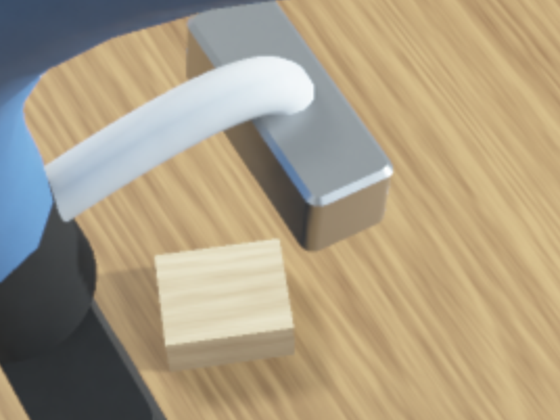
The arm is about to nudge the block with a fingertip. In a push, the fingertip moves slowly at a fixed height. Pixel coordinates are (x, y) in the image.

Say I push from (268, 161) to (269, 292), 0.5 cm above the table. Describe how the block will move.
It slides, and turns clockwise by about 20° (seen from above).
